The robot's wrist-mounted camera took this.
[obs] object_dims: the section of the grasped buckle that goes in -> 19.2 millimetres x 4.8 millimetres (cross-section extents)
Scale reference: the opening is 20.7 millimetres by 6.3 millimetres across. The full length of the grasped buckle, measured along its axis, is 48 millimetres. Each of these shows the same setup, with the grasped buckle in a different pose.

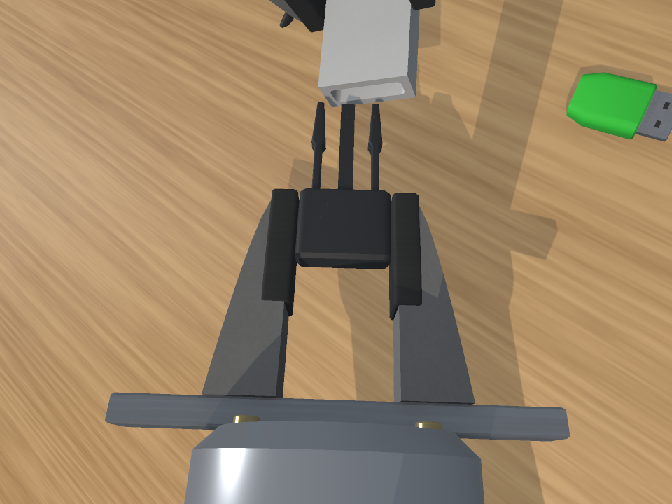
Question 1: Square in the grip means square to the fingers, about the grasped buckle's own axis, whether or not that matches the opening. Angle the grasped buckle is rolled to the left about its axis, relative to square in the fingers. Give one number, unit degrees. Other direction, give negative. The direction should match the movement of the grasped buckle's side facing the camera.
1
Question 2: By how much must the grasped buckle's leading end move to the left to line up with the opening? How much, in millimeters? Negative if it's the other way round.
-5
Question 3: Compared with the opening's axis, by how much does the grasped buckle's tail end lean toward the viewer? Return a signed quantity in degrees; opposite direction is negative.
12
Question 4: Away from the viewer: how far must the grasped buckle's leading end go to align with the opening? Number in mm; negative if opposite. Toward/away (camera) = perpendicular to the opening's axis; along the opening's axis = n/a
-2
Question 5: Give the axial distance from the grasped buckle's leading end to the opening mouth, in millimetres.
4

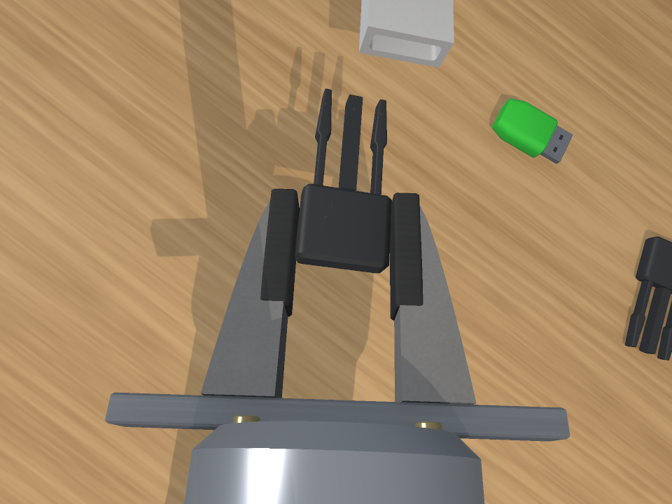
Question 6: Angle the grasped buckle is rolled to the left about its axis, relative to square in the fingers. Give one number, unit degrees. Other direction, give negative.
-12
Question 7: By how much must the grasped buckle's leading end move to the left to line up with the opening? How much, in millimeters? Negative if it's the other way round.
-14
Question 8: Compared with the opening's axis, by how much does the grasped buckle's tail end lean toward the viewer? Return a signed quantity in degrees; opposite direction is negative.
-1
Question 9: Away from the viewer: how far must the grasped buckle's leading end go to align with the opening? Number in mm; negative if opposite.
3
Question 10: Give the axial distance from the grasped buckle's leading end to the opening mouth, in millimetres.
20

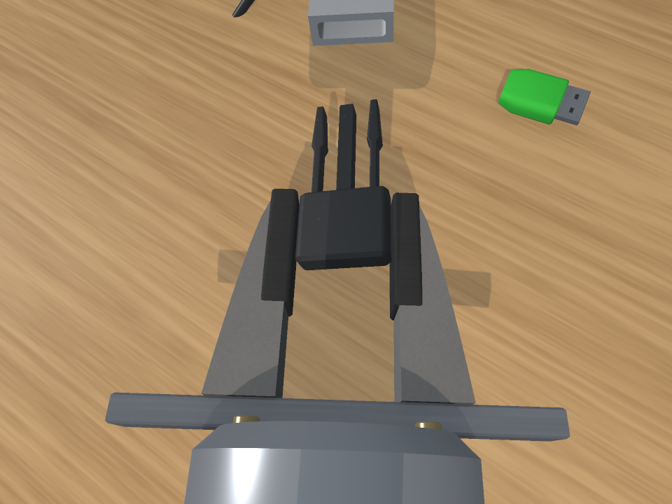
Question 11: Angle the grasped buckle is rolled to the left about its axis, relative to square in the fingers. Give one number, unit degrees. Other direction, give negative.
14
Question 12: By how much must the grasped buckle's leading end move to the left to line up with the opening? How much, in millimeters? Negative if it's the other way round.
0
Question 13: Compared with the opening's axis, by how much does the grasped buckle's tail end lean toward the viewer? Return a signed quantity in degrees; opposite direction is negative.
0
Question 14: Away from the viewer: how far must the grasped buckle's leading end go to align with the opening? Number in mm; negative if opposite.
-2
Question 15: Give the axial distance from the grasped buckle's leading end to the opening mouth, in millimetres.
29

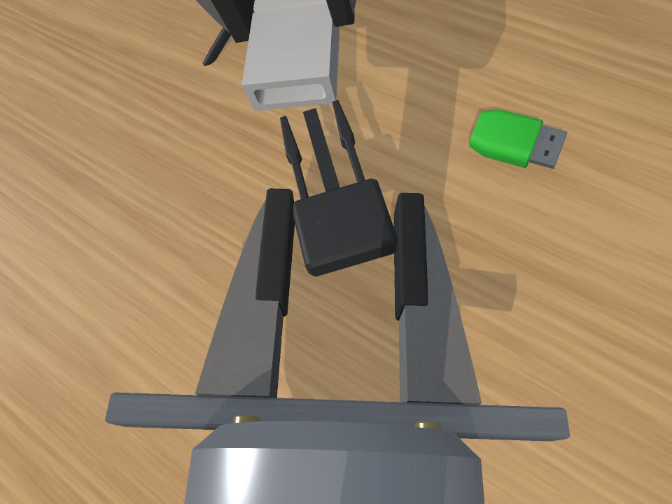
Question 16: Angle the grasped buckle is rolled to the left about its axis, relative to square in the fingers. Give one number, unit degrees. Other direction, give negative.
9
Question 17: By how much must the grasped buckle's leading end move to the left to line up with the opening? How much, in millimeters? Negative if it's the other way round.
6
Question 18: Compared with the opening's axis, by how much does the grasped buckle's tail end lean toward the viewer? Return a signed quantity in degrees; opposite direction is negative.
5
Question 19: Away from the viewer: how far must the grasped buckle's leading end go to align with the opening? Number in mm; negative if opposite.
1
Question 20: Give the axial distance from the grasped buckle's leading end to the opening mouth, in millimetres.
7

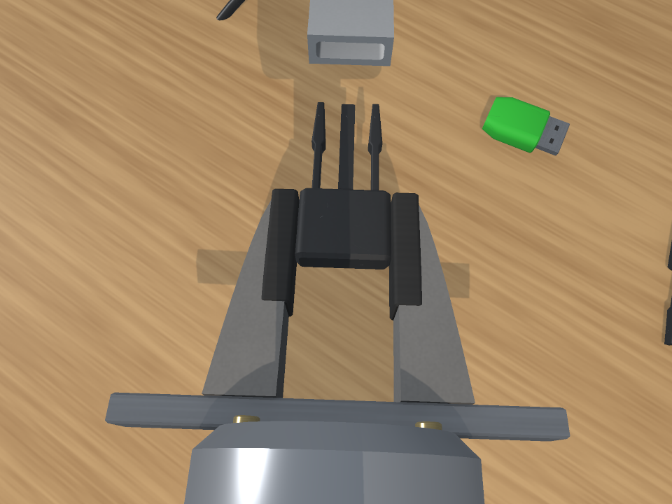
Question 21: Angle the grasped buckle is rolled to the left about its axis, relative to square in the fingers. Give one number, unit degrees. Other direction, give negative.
0
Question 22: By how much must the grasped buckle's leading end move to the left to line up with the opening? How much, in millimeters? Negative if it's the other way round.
0
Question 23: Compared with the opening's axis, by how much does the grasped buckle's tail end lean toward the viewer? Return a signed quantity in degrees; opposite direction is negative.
0
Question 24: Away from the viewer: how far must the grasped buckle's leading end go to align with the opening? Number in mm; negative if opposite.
0
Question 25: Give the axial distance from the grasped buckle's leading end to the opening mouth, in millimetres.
22

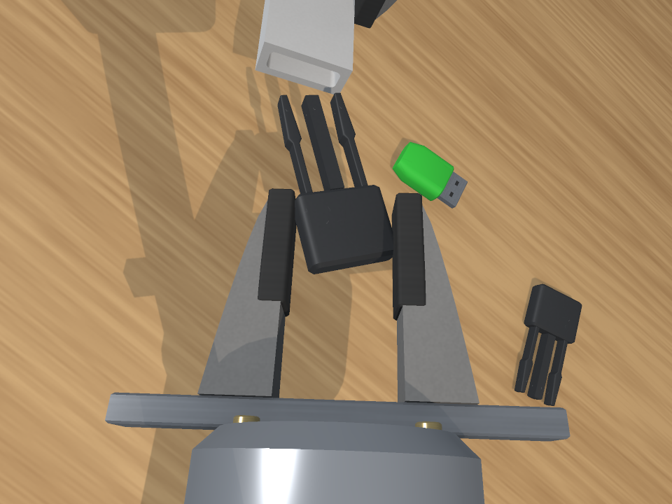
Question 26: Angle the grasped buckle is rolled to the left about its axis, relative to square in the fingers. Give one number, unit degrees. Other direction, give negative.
-18
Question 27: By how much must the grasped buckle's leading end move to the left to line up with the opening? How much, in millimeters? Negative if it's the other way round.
2
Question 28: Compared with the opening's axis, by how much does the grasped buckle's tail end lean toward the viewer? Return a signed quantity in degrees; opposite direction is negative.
-8
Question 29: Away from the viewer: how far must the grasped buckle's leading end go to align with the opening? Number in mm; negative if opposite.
1
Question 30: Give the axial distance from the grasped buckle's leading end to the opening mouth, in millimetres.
11

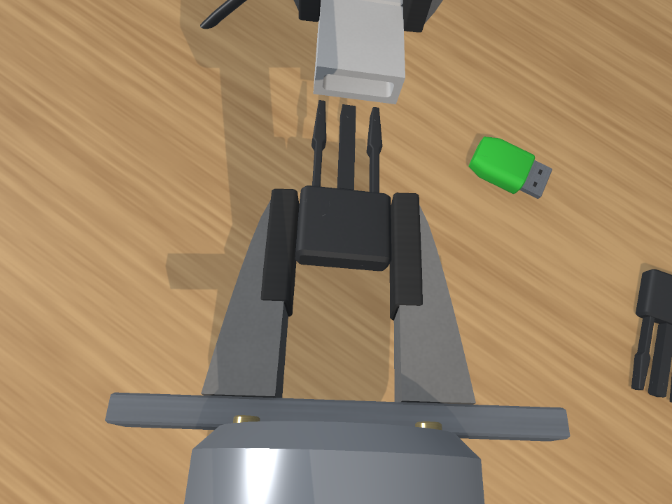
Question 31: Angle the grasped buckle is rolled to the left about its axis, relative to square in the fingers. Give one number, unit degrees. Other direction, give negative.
-8
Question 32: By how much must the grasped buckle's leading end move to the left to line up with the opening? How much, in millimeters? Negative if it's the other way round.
-3
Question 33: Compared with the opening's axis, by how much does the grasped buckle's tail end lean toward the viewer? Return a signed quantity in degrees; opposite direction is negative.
0
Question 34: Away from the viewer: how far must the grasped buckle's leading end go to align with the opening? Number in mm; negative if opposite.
0
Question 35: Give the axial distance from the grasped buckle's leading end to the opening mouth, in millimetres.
9

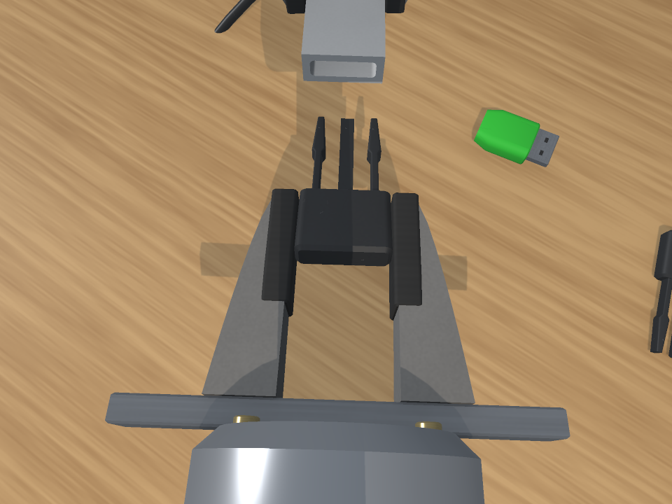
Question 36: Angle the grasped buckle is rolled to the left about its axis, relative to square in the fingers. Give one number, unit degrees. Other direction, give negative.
0
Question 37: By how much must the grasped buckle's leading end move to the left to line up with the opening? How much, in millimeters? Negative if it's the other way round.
2
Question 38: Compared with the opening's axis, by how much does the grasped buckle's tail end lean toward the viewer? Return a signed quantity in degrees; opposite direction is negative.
11
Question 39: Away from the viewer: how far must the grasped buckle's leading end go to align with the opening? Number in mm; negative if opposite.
0
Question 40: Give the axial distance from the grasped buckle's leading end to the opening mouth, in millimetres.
21
